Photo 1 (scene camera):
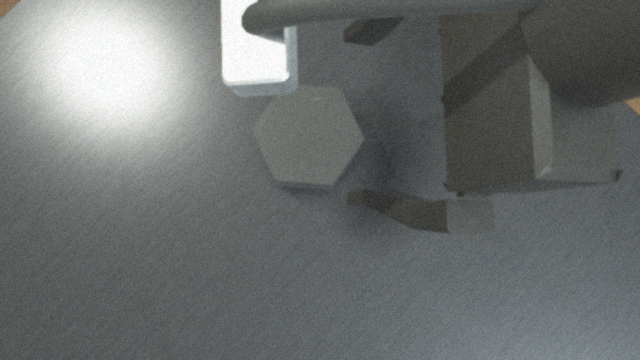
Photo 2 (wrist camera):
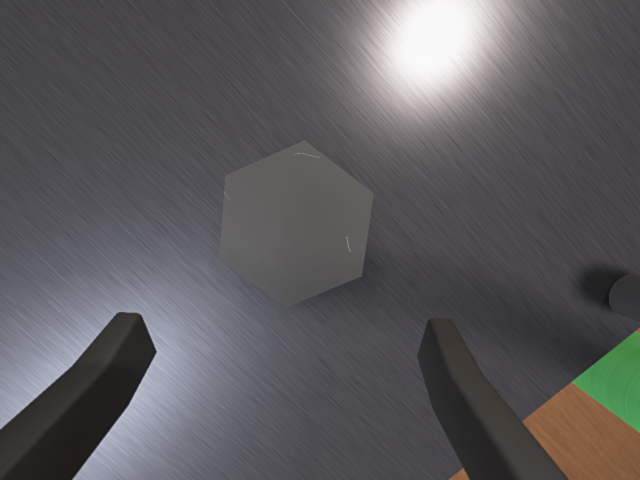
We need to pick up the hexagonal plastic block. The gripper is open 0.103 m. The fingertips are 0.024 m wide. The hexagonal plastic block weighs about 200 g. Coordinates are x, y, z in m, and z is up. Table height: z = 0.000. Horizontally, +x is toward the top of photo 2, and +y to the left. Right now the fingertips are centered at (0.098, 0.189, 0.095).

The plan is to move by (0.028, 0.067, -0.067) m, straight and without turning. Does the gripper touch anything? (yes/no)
yes

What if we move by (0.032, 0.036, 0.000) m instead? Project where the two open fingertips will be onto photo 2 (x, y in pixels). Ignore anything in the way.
(42, 251) and (326, 257)

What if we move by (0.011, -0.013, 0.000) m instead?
(182, 305) and (457, 310)

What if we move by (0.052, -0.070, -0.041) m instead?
(331, 194) and (543, 199)

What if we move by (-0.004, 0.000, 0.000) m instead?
(150, 345) and (421, 350)
